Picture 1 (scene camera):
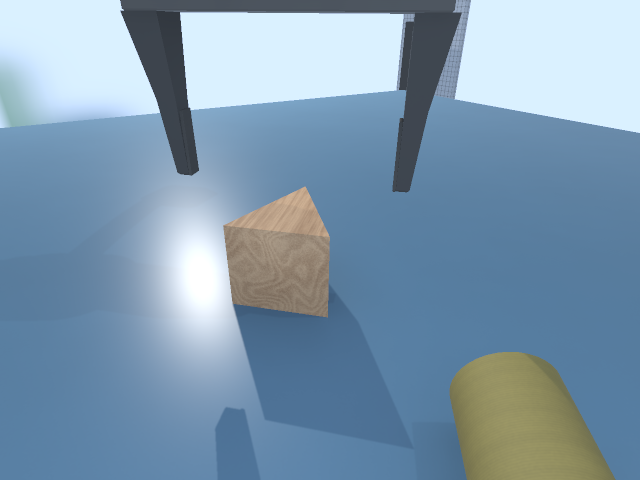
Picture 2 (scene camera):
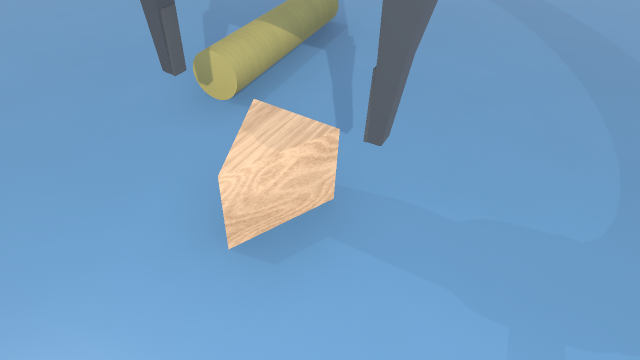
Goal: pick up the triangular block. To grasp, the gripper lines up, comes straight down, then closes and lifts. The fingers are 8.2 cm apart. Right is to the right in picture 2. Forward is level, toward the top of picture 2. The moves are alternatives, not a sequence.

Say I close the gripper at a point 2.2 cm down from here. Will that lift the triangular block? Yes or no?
Yes

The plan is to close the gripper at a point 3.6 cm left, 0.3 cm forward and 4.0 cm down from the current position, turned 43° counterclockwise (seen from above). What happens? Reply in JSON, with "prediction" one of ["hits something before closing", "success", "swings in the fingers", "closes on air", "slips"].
{"prediction": "hits something before closing"}

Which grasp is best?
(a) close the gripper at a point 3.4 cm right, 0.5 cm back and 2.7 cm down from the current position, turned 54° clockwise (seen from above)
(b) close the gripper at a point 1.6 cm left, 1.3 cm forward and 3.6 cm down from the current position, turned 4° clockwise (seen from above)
(b)

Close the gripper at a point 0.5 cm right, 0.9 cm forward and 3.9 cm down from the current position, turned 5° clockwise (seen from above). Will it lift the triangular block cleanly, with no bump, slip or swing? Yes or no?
Yes
